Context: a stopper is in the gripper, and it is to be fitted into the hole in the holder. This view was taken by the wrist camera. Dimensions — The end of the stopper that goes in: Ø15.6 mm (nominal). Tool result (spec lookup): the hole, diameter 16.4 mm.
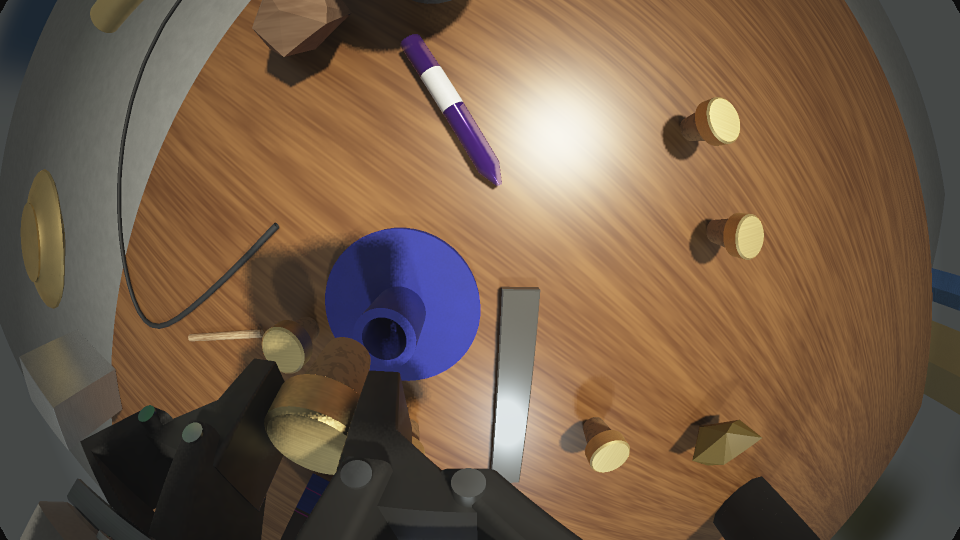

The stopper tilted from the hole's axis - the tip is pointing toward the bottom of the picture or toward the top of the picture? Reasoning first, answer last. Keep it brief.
Tip at (347, 356)
20 mm back along its center line: (325, 414)
If it were straight, that would be at (318, 397)
The difference has a component of 19.4 px toward the bottom of the picture
At about 4.07 px/mm, that's 19.4 / 4.07 = 4.8 mm
Its tail end leans asin(4.8 / 20) = 14° that way, so its tip points toward the top of the picture
Answer: Up
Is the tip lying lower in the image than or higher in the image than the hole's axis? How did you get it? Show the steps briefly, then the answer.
Tip at (347, 356), hole at (383, 339)
Gap along the axis ≈ 33.5 mm
Pushed straight in, it lands at (378, 314)
Its miss has a component of 24.4 px toward the top of the picture
Scale that way ≈ 2.69 px/mm
Offset = 24.4 / 2.69 = 9.1 mm
Answer: Higher
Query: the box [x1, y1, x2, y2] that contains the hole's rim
[362, 317, 406, 360]
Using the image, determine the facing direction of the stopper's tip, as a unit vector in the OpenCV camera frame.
[-0.05, -0.42, 0.91]
